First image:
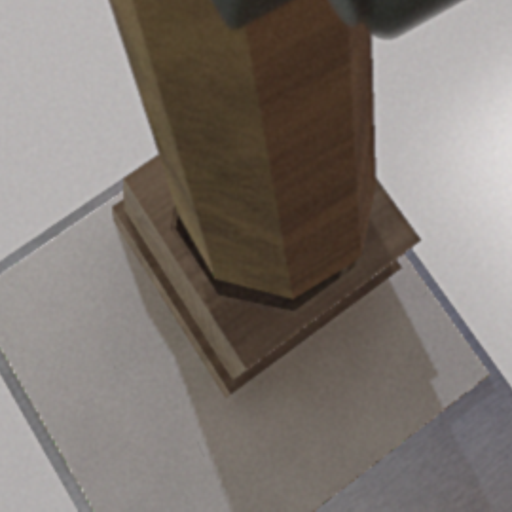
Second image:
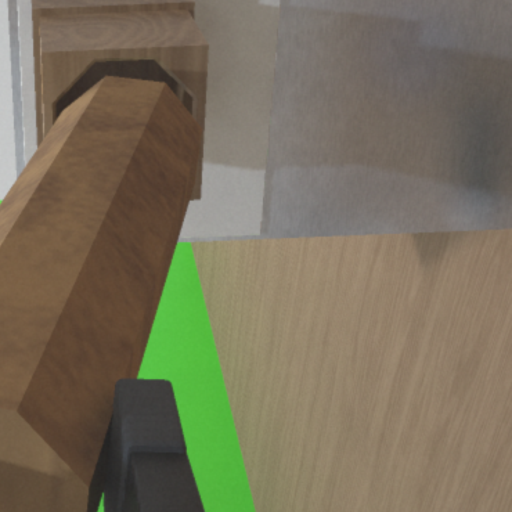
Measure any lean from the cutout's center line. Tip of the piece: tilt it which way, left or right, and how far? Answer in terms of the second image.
15° to the left
